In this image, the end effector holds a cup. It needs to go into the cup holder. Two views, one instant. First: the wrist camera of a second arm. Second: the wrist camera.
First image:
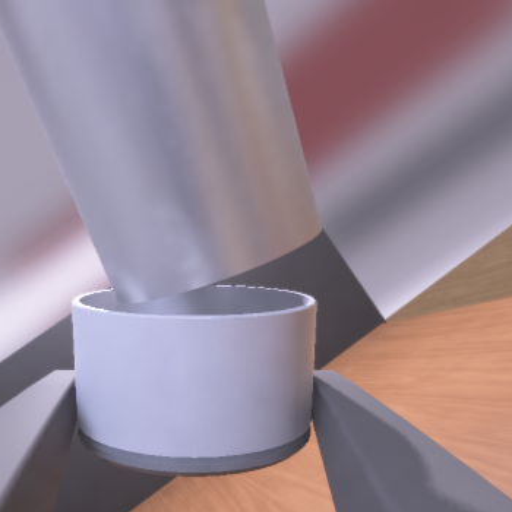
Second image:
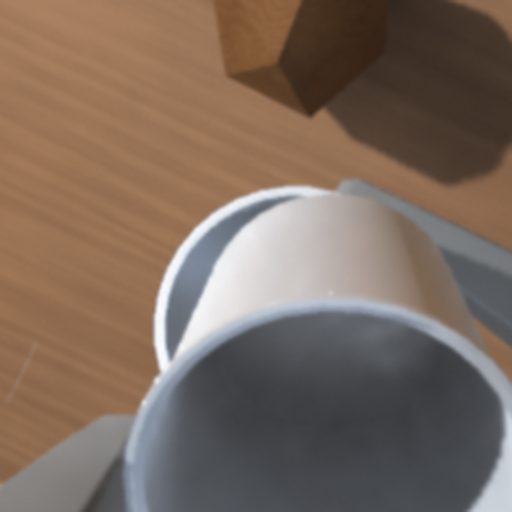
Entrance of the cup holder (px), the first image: [194, 297]
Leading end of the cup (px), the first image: [217, 262]
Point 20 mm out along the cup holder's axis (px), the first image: [194, 214]
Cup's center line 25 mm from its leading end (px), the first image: [181, 158]
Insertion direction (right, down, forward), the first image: [0.00, 0.97, 0.23]
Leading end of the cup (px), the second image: [332, 318]
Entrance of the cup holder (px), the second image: [299, 330]
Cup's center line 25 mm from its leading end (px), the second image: [332, 365]
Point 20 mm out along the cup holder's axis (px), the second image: [312, 335]
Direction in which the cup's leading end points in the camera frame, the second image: [0.00, -0.42, 0.91]
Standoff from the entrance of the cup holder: 8.8 mm
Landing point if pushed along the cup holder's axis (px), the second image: [325, 316]
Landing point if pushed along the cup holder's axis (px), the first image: [217, 299]
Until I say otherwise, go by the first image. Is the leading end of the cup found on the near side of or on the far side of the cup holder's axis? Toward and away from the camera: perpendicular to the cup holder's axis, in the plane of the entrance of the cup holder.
Near side
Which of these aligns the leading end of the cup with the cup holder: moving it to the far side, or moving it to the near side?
Far side
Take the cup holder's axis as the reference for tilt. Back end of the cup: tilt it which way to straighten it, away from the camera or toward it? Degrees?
Away from the camera, 4°
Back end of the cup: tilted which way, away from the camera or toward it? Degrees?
Toward the camera, 4°
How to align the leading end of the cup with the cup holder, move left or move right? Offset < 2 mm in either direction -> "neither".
Left
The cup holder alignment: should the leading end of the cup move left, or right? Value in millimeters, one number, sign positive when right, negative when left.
-5.6
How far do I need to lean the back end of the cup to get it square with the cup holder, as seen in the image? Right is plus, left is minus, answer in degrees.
19°
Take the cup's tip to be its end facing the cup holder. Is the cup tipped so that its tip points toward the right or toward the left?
Its tip points toward the right.
